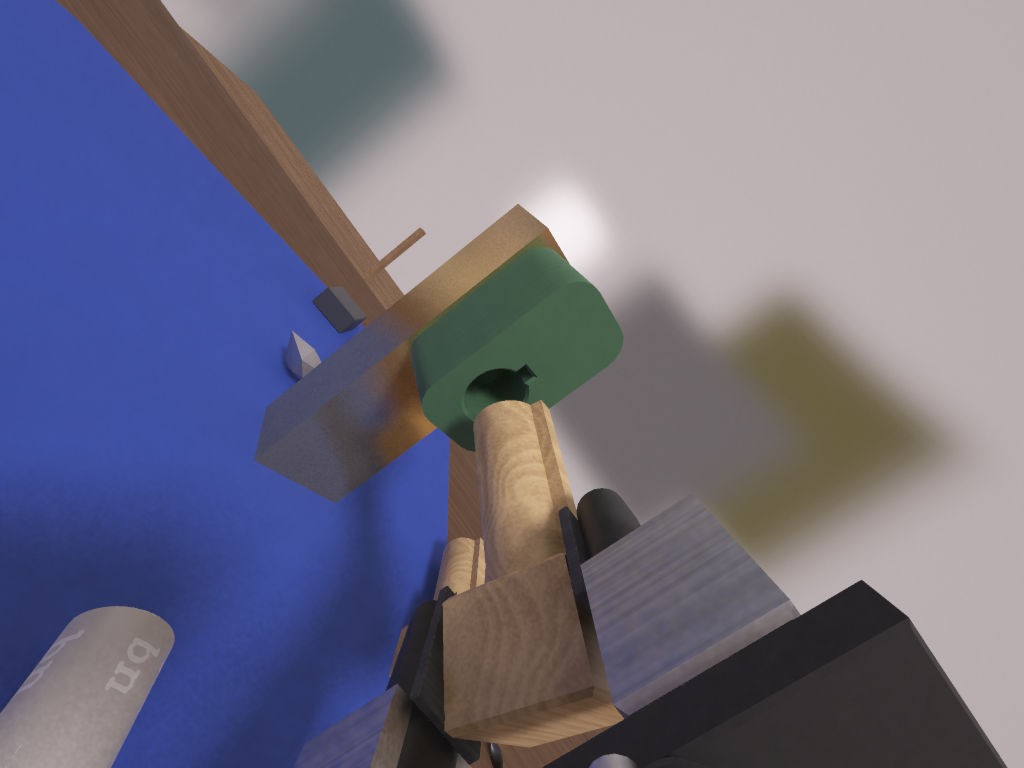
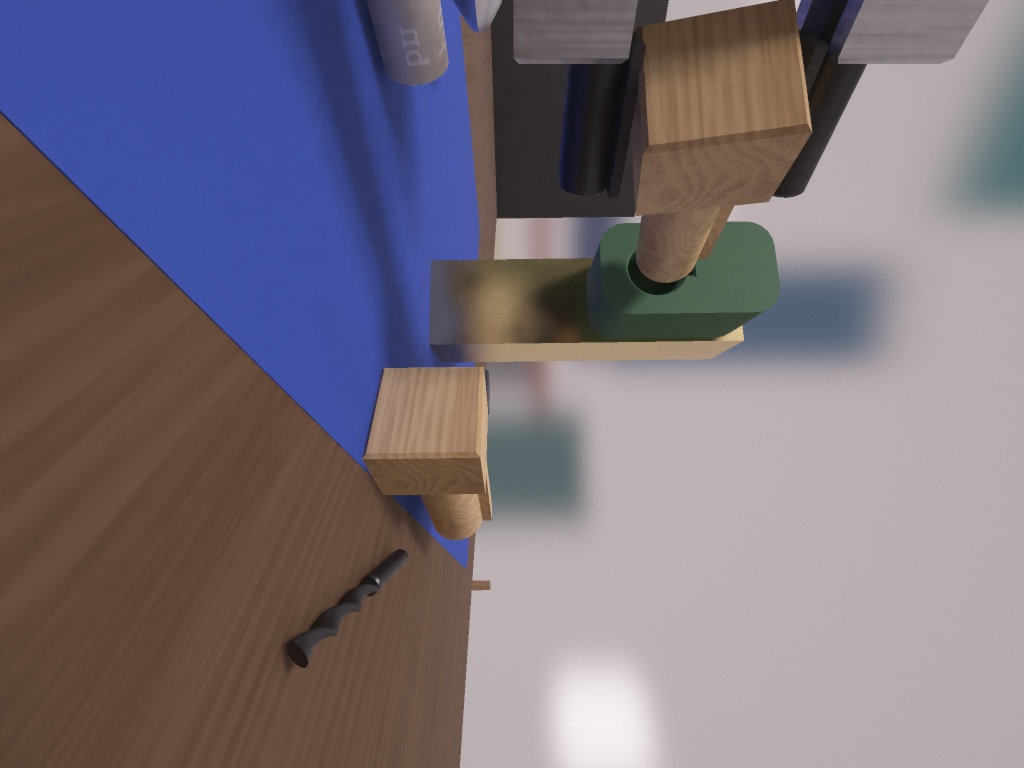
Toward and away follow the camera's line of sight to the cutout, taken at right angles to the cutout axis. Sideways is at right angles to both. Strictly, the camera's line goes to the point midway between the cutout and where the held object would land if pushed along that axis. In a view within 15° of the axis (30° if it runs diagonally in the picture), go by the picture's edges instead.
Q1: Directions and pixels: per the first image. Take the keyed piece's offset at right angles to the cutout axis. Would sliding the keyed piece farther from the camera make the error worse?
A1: Yes
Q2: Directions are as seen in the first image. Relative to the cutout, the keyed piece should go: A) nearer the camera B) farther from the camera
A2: A
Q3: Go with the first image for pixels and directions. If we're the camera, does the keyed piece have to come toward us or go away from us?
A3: toward us
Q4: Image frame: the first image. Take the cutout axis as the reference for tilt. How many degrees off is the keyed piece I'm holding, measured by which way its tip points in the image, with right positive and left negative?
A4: 11.0°
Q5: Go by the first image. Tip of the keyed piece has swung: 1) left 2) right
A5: 2
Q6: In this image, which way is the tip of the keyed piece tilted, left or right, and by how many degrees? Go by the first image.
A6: Right, 11.0 degrees
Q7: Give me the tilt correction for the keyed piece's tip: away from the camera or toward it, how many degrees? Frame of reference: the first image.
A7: Away from the camera, 3.5°
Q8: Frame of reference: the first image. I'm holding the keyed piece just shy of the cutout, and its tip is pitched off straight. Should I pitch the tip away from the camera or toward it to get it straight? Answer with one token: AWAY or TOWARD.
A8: AWAY
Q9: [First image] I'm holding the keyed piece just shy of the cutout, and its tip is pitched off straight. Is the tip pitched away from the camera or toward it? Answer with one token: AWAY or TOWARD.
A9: TOWARD
